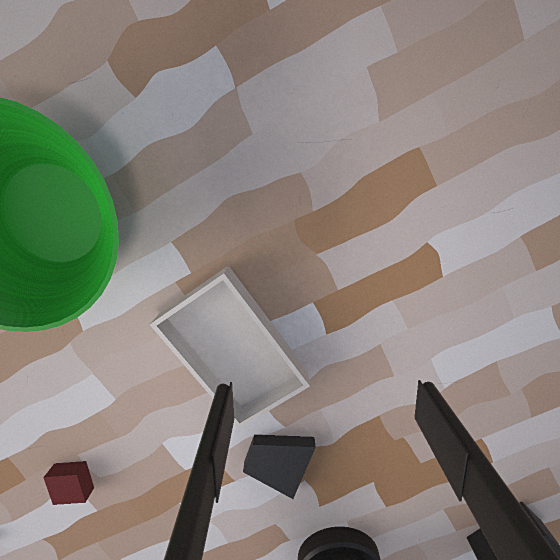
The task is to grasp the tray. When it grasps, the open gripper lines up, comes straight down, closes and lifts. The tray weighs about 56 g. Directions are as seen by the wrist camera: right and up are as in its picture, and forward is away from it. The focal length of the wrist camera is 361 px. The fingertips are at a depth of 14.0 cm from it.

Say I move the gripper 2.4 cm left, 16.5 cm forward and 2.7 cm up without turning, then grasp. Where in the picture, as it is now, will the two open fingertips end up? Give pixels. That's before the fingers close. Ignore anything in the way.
(230, 303) and (314, 302)

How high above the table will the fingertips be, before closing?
1.1 cm

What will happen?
It's held firmly, and lifts cleanly.

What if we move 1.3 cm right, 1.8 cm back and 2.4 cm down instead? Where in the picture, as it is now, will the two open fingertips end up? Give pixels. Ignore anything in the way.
(263, 489) and (473, 488)

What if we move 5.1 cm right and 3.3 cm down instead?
(363, 485) and (547, 484)

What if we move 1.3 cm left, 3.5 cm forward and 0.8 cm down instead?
(215, 393) and (361, 392)

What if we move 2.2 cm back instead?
(223, 423) and (439, 421)
